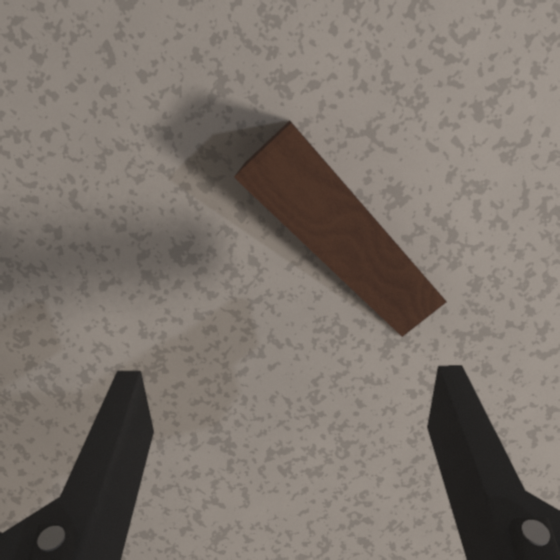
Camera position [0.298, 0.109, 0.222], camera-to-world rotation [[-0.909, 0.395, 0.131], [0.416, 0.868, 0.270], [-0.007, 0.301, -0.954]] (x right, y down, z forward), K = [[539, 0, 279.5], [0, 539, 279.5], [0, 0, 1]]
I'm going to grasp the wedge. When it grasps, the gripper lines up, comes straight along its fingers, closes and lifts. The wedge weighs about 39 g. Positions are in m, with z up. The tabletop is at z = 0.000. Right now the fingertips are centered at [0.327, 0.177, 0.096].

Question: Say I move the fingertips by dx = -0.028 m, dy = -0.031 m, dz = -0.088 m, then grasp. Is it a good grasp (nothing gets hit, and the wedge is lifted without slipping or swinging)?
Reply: Yes
